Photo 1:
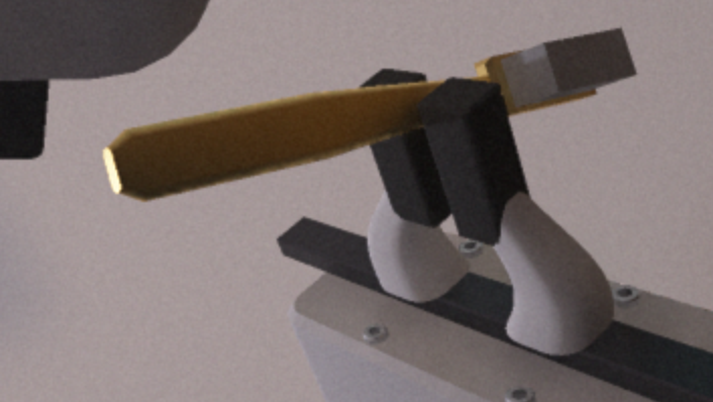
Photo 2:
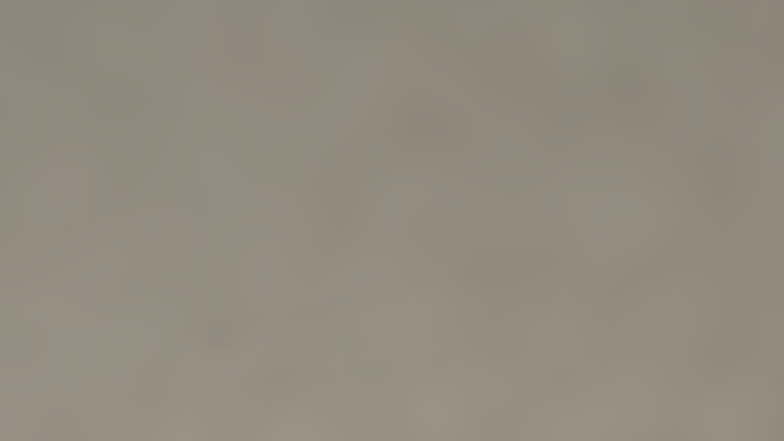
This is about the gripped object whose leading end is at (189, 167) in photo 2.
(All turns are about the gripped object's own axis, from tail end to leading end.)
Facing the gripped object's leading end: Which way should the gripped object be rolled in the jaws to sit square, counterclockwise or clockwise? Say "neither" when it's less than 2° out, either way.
clockwise
